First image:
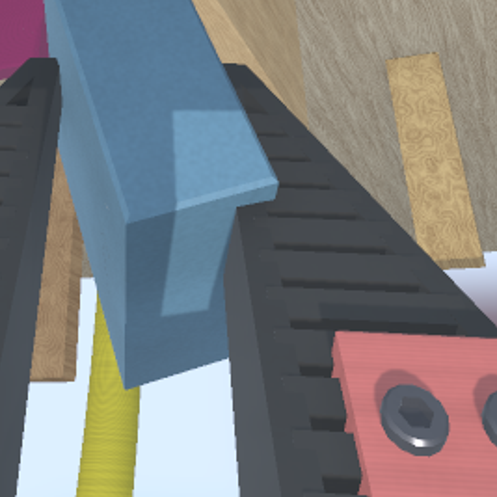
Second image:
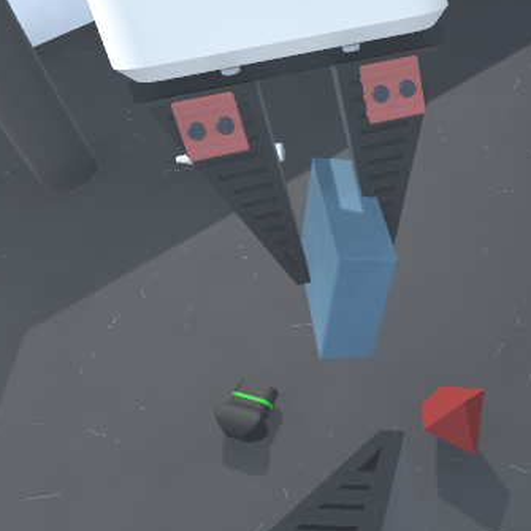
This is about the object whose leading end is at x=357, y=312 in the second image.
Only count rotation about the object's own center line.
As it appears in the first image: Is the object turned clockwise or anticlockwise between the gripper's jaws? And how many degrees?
anticlockwise, 18.4 deg
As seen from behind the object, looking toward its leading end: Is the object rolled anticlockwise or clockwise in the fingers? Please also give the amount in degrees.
anticlockwise, 18.4 deg
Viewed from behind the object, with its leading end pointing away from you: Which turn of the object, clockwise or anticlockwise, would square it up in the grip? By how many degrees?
clockwise, 18.4 deg
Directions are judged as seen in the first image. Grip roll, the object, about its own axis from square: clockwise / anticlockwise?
anticlockwise
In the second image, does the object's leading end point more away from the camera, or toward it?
toward
